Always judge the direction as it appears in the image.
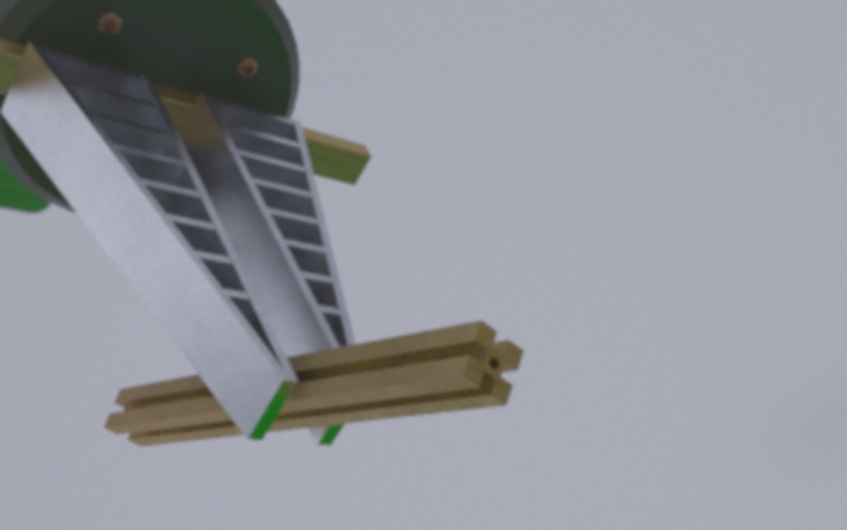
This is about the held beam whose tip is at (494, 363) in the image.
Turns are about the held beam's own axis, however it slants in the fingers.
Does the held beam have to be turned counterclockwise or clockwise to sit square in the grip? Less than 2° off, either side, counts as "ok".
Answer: counterclockwise
